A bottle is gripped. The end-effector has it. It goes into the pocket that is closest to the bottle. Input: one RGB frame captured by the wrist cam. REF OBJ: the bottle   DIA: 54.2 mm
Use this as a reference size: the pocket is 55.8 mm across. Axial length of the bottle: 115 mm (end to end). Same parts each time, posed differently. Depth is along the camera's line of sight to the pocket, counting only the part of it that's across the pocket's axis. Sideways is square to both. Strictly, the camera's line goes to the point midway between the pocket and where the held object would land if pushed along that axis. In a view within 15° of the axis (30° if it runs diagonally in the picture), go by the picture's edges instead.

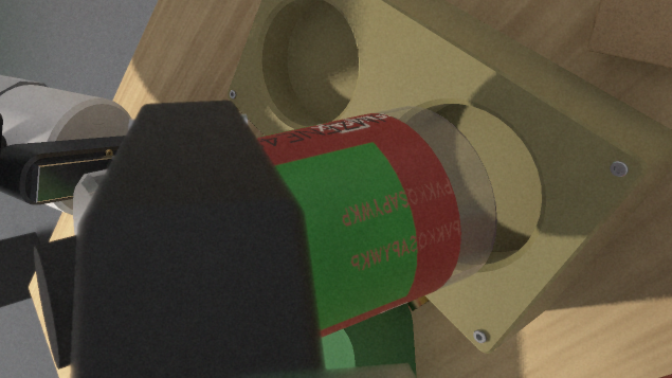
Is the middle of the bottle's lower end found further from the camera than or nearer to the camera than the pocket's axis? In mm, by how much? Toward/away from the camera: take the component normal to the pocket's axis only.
nearer, 5 mm
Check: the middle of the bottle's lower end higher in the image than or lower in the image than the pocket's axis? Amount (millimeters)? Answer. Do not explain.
higher, 1 mm
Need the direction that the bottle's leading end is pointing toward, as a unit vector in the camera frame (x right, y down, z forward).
[0.89, -0.15, 0.42]

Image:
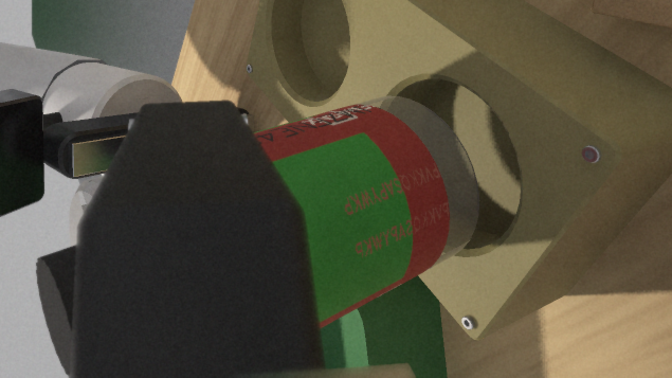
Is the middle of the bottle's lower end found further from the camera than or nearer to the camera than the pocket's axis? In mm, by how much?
further, 5 mm
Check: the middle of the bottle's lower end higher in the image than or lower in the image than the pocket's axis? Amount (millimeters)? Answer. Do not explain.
lower, 1 mm
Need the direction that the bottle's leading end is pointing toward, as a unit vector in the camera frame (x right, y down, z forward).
[0.83, -0.20, 0.51]

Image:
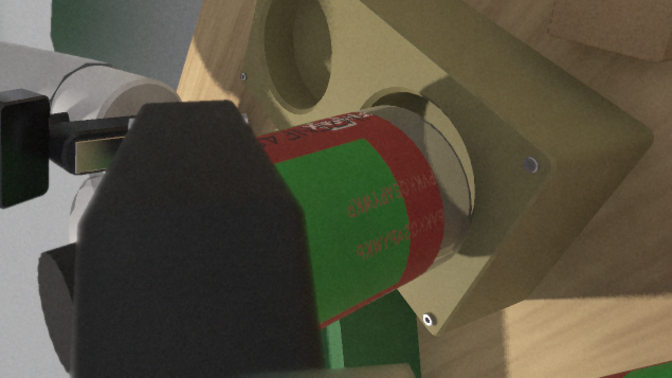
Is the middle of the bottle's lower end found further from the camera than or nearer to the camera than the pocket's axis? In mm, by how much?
nearer, 7 mm
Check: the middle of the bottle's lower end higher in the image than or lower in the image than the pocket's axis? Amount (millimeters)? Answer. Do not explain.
lower, 4 mm
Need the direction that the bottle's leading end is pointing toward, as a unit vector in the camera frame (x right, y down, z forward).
[0.81, -0.15, 0.56]

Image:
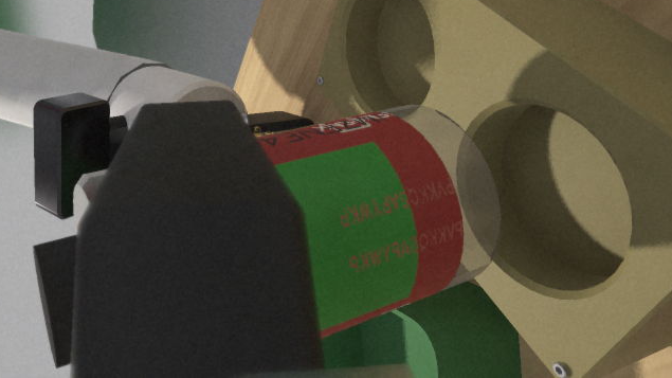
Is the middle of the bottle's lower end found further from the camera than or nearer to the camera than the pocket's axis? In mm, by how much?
further, 12 mm
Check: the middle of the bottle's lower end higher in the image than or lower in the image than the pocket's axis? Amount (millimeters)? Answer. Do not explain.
higher, 9 mm
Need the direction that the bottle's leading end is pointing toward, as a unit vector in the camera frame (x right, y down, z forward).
[0.90, -0.16, 0.39]

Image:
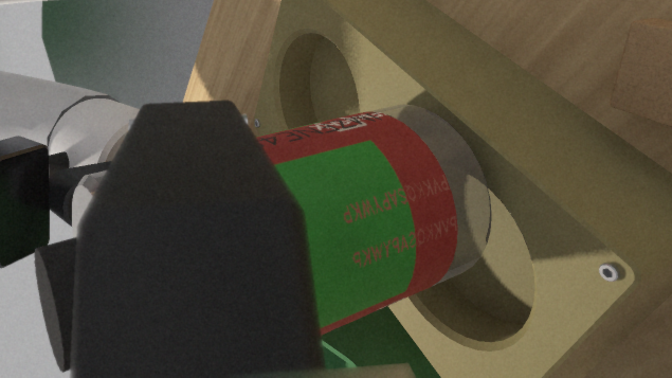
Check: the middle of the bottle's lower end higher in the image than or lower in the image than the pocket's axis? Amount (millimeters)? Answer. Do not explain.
higher, 21 mm
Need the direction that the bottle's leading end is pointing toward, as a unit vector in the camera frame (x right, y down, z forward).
[0.88, -0.16, 0.45]

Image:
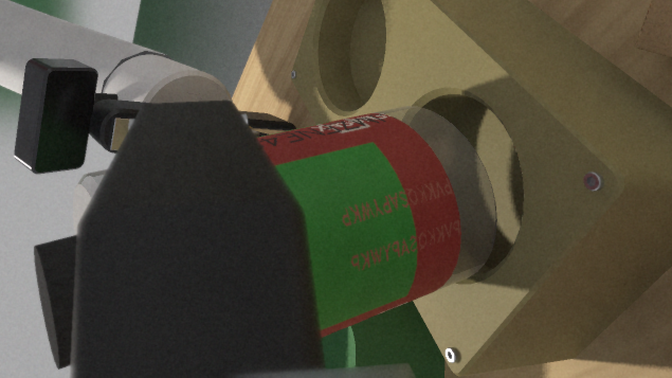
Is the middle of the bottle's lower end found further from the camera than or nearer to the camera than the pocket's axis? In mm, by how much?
further, 2 mm
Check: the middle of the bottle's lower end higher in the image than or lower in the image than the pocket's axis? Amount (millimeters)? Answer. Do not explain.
lower, 2 mm
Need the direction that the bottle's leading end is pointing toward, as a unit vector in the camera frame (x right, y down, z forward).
[0.89, -0.15, 0.42]

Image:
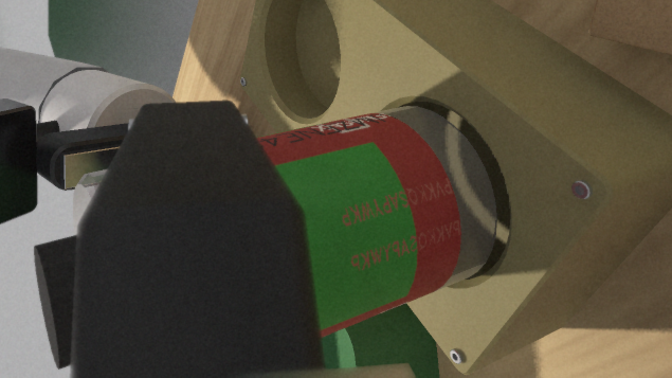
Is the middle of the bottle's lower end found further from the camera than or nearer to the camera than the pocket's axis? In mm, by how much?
0 mm
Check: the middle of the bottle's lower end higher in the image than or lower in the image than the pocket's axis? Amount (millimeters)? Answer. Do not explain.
0 mm
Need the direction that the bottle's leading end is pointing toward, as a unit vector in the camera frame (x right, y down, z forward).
[0.89, -0.15, 0.42]
